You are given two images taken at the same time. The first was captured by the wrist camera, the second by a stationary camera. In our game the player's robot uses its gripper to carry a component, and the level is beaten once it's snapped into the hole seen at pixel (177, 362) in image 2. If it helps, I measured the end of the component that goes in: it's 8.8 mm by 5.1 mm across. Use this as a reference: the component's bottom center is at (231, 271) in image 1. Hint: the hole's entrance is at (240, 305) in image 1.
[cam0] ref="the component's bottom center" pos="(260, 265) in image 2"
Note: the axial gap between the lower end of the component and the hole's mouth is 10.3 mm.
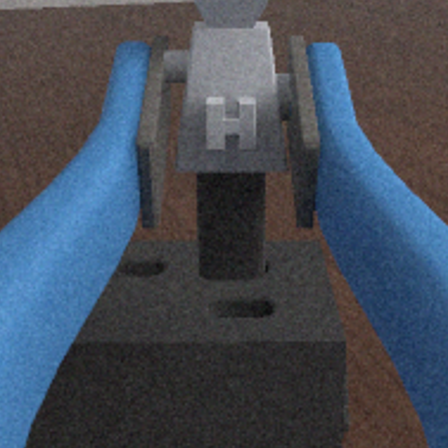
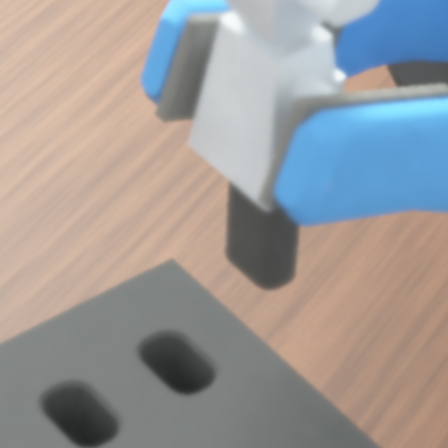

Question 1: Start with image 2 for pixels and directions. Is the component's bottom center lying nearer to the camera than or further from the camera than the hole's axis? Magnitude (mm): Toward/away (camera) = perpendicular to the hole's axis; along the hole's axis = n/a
Further, 5.5 mm
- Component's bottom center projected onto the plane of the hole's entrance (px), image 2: (255, 331)
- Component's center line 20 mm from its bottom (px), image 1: (231, 125)
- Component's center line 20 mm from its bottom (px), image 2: (269, 124)
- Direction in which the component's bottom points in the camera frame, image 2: [-0.05, 0.77, 0.63]
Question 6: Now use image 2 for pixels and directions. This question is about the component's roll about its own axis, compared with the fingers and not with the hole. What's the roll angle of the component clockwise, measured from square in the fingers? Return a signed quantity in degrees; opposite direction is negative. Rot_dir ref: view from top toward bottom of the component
0
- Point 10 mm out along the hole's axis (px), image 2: (180, 297)
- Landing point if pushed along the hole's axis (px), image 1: (231, 342)
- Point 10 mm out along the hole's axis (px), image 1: (240, 242)
